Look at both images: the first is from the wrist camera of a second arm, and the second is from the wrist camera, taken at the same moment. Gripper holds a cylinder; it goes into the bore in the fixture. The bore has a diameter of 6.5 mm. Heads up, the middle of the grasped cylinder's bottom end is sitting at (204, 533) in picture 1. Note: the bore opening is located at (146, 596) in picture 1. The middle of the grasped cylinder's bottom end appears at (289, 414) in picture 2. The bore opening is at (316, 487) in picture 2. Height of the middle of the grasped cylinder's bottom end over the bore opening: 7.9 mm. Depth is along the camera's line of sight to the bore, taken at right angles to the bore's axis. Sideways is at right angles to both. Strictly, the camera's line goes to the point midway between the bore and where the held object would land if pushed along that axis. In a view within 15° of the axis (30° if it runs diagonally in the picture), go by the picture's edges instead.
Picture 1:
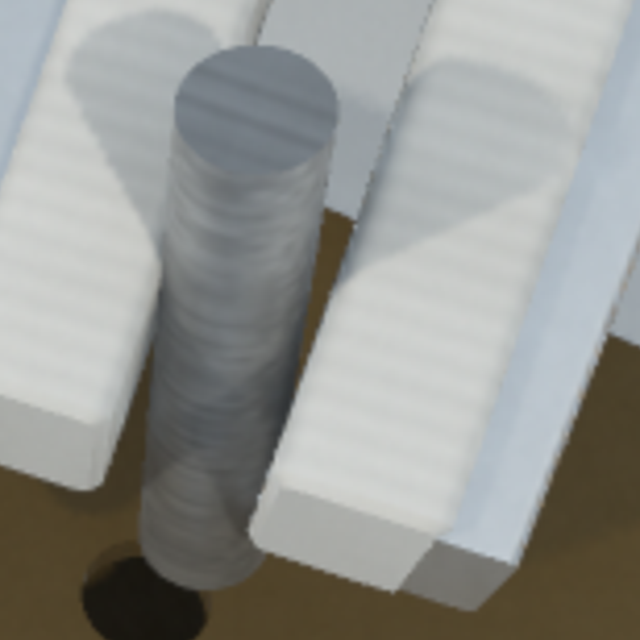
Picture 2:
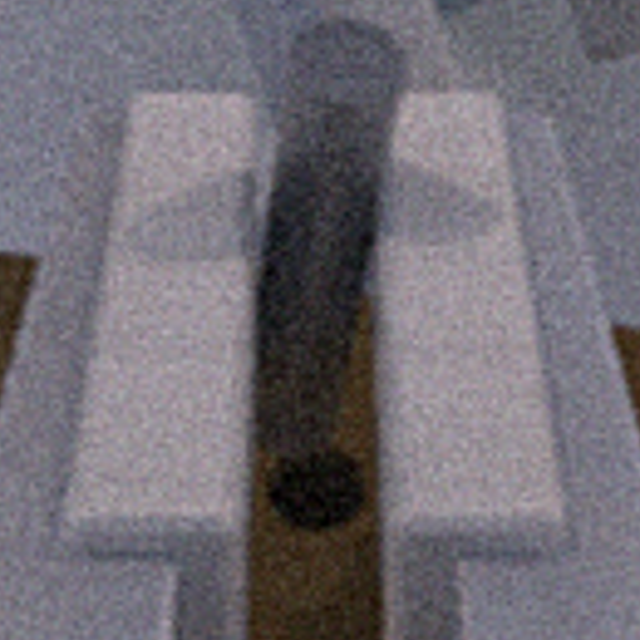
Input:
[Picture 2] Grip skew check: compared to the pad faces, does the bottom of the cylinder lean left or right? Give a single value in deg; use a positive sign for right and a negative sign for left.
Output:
-6
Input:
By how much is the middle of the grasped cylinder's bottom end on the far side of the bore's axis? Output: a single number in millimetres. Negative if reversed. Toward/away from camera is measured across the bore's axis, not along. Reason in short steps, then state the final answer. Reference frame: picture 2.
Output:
Picture 2: bottom at (289, 414), bore at (316, 487)
Picture 1: bottom at (204, 533), bore at (146, 596)
Let g be the gap along the axis, d the offset away from picture 2's camera, and s the offset to the right in picture 2
s ≈ -1.7 mm
In picture 2 it looks 4.4 mm out along the axis: 0.55 g + 0.84 d + 0.01 s = 4.4
In picture 1 it looks 3.6 mm out along the axis: 0.48 g - 0.88 d + 0.02 s = 3.6
Solving: g = 7.8 mm, d = 0.1 mm
Answer: +0.1
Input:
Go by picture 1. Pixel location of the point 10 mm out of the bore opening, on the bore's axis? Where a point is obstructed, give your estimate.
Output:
(177, 499)
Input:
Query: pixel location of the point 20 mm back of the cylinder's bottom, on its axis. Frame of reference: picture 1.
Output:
(234, 288)
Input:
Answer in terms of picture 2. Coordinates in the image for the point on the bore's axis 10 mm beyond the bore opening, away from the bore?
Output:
(316, 395)
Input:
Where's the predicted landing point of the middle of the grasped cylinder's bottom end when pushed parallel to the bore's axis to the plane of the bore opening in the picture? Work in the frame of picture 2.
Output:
(290, 486)
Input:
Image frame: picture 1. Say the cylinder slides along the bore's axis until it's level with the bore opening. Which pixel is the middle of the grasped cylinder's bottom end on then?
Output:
(178, 608)
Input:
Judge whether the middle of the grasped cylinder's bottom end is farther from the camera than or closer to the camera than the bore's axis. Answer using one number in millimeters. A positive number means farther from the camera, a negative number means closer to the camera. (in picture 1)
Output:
-0.1
